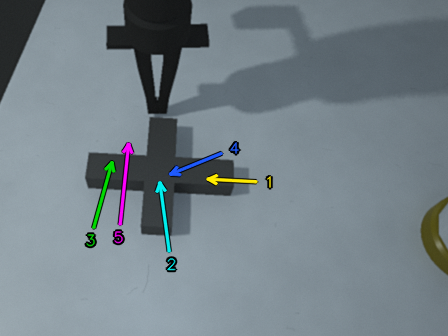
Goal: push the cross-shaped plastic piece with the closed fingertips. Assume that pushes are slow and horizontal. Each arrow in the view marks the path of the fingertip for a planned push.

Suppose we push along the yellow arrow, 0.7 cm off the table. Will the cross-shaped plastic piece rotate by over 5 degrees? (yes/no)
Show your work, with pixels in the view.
The push goes from (256, 181) to (208, 179).
In the view, it goes mostly left.
The center of mass is at (160, 174).
The push's line passes through the center of mass.
Pushing left, through the center of mass, slides it with almost no turn.
Answer: no
